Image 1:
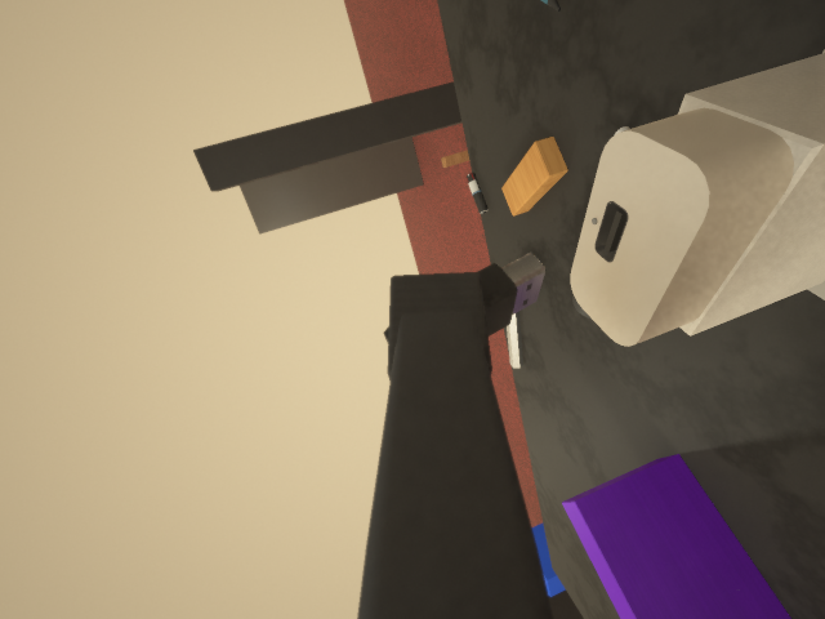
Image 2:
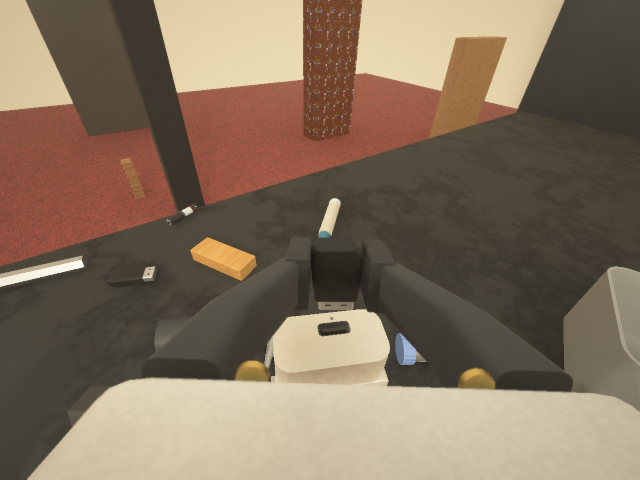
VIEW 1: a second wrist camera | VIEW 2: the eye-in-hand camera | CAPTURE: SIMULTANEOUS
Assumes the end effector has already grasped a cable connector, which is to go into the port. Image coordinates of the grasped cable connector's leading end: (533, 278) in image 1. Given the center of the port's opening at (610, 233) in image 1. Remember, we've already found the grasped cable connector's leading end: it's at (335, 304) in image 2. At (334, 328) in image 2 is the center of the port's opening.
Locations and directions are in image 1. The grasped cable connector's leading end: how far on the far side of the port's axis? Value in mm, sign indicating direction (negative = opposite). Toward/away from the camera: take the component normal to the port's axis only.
-1.8
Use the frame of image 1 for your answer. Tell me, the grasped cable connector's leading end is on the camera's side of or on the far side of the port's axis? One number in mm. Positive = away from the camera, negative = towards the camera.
-1.8
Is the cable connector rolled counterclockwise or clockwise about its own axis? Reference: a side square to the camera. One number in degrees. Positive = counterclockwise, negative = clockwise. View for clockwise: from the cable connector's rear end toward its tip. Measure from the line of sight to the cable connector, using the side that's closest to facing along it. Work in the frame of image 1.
25.7
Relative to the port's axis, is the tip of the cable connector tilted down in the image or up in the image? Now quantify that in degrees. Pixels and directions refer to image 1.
up, 8.7 degrees
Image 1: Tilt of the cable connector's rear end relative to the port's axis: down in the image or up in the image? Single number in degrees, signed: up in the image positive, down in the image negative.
-8.7
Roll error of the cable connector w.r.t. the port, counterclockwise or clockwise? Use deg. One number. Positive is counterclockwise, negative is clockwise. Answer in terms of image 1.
-10.0
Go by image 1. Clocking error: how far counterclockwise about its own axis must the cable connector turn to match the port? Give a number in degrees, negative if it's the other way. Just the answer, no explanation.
10.0
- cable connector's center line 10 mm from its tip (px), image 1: (502, 295)
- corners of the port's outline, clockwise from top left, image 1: (609, 199), (629, 213), (611, 263), (594, 249)
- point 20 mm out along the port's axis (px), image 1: (548, 254)
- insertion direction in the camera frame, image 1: [0.94, -0.33, 0.14]
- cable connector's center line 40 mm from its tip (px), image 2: (336, 249)
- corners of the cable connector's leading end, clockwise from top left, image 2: (318, 297), (352, 297), (353, 310), (318, 310)
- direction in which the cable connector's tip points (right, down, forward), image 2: [0.03, 0.69, 0.73]
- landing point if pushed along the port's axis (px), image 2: (332, 336)
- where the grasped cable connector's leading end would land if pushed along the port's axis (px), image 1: (620, 247)
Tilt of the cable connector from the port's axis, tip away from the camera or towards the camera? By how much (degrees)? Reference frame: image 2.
away, 8.3 degrees
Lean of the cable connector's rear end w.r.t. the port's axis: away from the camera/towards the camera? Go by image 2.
towards
